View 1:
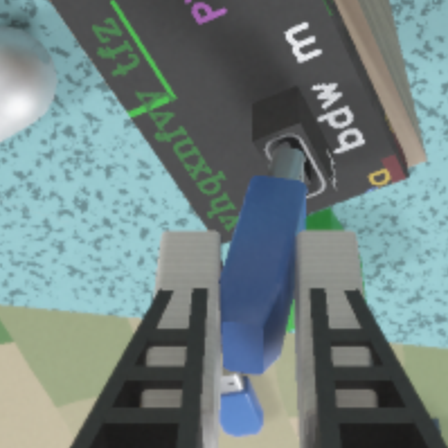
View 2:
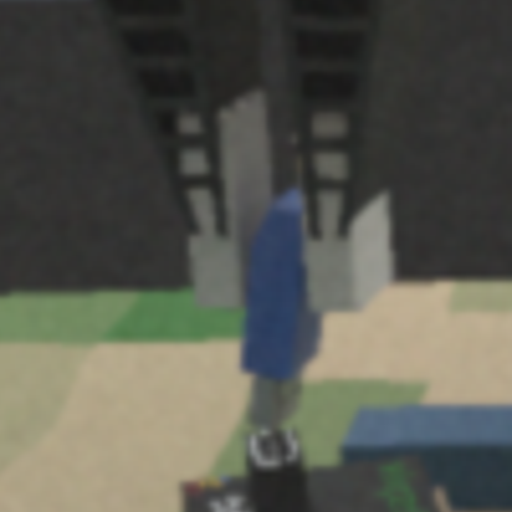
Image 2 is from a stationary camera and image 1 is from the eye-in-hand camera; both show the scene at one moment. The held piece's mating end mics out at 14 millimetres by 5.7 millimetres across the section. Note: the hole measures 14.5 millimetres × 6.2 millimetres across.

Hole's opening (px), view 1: (295, 167)
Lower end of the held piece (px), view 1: (288, 177)
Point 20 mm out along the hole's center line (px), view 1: (299, 238)
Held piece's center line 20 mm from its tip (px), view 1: (267, 254)
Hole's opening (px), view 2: (274, 447)
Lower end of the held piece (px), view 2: (273, 416)
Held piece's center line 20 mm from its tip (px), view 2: (285, 311)
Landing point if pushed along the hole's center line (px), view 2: (276, 453)
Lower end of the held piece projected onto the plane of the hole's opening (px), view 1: (287, 154)

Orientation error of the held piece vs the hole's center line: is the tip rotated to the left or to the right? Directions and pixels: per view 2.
Left

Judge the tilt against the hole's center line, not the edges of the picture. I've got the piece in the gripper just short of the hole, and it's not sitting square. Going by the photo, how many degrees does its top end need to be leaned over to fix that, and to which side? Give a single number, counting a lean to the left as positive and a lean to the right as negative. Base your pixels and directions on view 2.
11°

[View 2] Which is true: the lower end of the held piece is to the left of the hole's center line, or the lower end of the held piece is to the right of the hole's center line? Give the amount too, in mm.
Right, 0.4 mm

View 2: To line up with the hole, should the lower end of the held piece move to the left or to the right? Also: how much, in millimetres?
Left, 0.4 mm

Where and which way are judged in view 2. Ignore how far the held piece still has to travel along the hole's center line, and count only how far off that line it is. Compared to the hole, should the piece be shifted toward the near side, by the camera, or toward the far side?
Toward the far side, 3.4 mm.

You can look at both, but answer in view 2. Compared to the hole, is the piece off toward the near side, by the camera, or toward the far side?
Toward the near side, 3.4 mm.

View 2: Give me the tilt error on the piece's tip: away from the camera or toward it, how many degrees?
Away from the camera, 3°

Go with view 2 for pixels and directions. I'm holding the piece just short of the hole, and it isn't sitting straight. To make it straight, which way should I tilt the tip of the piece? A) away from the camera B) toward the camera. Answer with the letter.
B

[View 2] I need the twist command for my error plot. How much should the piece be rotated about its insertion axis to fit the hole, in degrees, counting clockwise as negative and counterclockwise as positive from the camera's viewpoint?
25°
